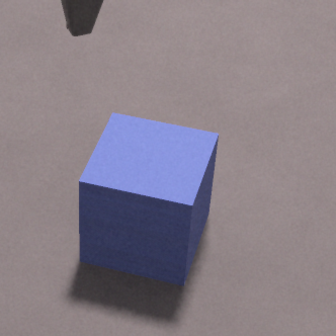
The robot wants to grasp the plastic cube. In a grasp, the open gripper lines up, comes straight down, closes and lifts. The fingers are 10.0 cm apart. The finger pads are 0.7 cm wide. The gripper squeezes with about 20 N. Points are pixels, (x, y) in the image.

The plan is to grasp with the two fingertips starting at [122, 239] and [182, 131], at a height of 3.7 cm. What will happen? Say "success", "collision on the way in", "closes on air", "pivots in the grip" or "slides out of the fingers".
success
